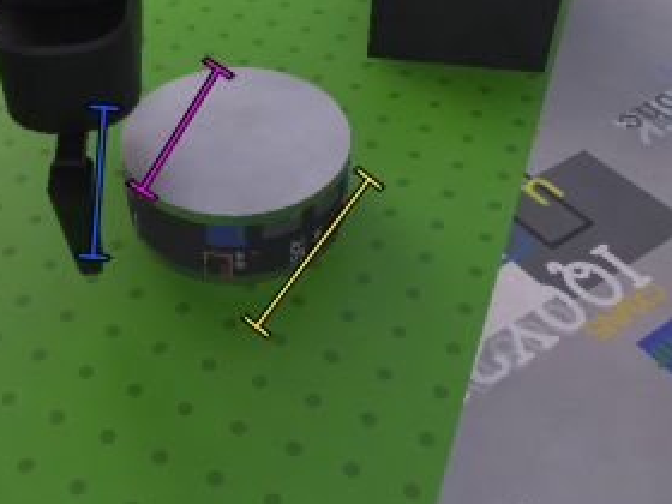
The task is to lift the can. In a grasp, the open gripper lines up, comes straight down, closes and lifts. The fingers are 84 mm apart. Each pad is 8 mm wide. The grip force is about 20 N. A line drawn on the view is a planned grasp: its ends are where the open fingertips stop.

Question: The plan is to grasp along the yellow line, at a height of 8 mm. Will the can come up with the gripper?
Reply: No.
